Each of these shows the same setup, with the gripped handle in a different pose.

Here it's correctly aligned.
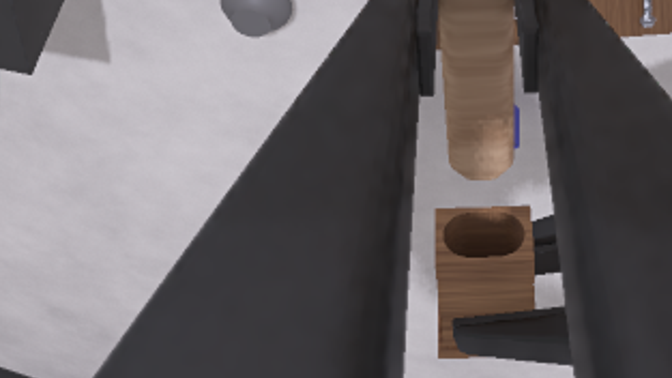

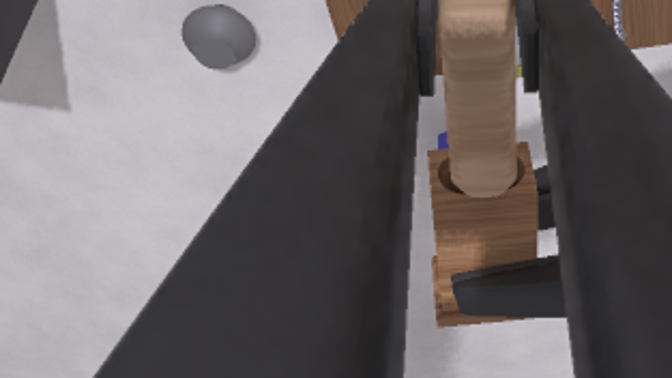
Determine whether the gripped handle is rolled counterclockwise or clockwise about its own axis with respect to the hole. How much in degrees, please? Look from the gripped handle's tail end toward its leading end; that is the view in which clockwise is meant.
4.2° clockwise
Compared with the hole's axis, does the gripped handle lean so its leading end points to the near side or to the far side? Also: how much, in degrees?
0.0°
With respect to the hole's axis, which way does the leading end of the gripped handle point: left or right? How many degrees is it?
0.1° right

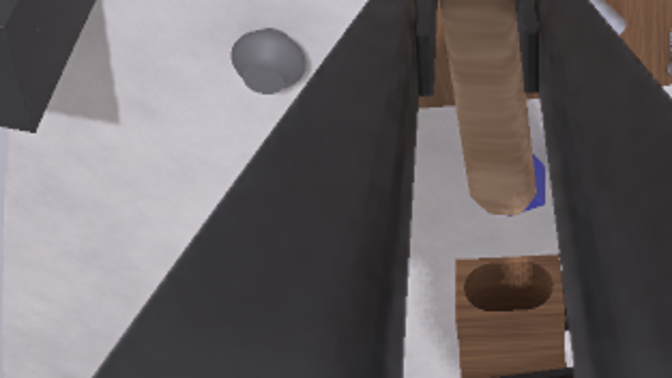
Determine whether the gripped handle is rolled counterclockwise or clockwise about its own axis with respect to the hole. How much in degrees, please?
13.2° clockwise
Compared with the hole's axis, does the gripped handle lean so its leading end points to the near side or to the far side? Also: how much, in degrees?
7.9° to the near side
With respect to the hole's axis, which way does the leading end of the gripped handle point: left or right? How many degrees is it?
3.2° right

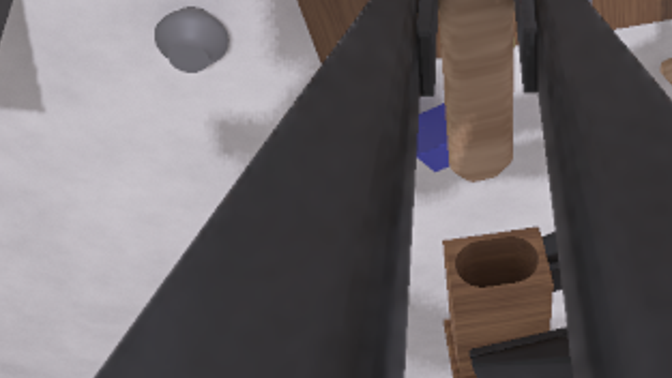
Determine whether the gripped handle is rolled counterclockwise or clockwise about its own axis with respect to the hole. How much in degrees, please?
5.7° counterclockwise
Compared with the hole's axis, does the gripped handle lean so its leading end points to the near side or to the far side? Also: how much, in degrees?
0.0°
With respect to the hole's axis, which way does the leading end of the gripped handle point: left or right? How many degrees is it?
0.0°

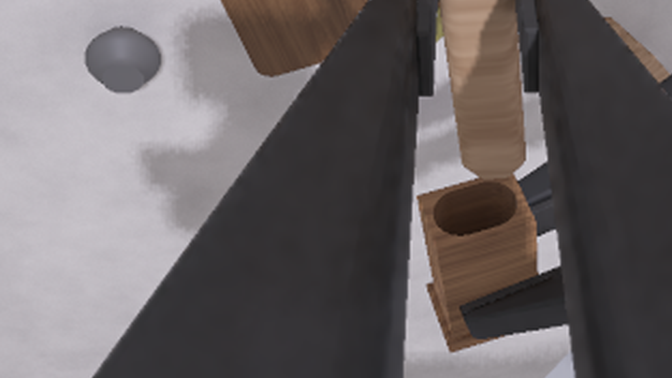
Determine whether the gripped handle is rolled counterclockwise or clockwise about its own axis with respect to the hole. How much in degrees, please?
16.7° clockwise
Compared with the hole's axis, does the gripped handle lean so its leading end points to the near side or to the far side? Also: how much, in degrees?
0.2° to the far side
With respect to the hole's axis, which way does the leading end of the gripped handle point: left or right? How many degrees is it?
0.8° right

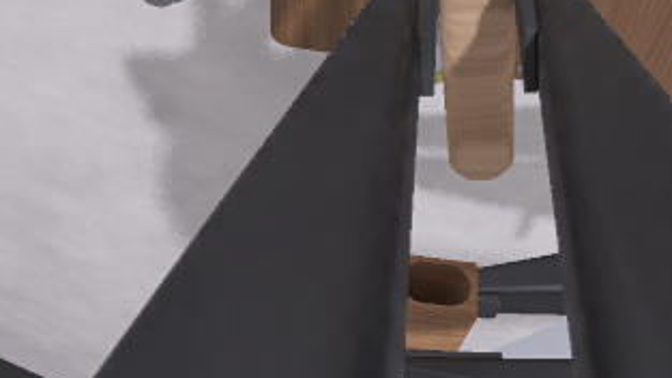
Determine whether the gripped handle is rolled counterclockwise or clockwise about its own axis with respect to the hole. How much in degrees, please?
1.8° counterclockwise
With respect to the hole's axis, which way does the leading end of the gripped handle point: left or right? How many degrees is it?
15.8° right

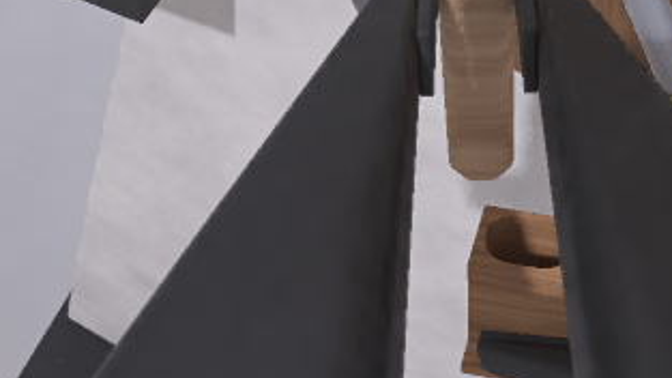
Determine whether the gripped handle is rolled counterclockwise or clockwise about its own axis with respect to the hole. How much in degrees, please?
12.9° counterclockwise
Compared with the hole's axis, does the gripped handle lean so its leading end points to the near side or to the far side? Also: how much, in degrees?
3.3° to the far side
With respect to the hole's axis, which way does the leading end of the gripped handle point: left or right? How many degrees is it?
1.1° right

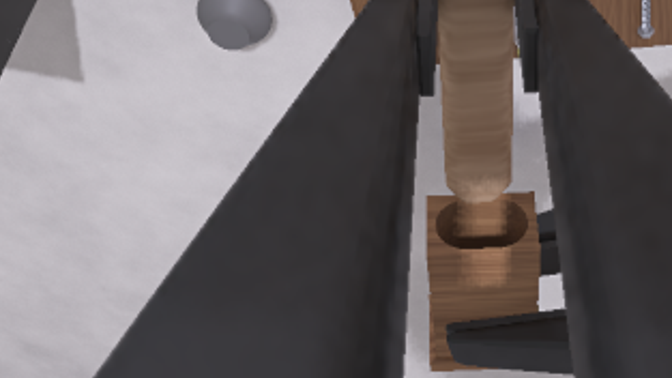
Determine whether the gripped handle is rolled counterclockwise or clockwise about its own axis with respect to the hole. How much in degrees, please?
2.9° counterclockwise
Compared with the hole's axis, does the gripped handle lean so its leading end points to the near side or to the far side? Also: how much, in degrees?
4.3° to the near side
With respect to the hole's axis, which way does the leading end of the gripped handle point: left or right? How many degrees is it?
0.5° left
